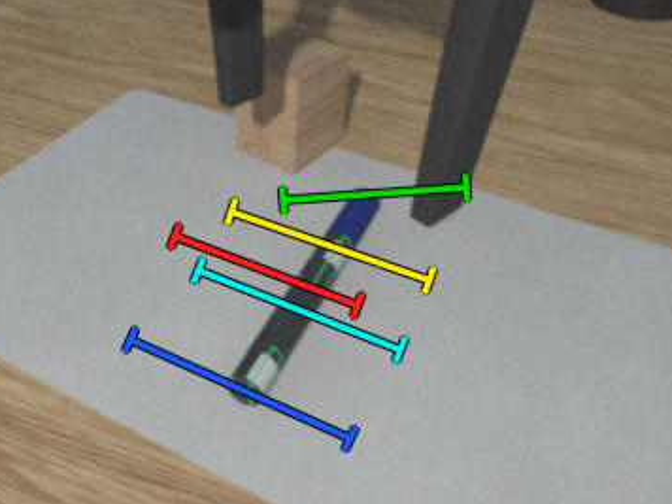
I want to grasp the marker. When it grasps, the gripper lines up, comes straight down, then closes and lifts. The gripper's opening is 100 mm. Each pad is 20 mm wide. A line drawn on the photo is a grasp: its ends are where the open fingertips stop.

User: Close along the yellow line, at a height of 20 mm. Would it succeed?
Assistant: No.
